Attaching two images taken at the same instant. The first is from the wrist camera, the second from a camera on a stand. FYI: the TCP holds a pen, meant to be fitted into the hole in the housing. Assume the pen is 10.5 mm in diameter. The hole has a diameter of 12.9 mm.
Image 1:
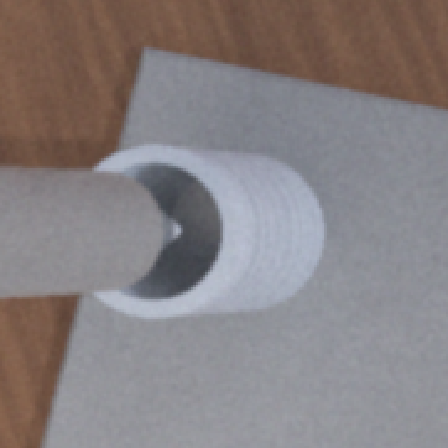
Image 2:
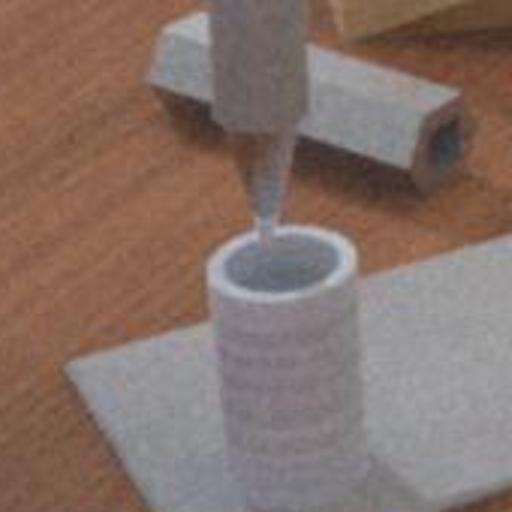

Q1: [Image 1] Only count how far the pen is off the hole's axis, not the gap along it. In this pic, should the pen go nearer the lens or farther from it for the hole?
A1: Farther
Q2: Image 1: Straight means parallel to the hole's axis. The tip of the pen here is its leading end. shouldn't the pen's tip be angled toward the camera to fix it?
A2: no
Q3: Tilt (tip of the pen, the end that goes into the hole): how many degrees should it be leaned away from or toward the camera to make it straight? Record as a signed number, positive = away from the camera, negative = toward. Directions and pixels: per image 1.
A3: 2.2°
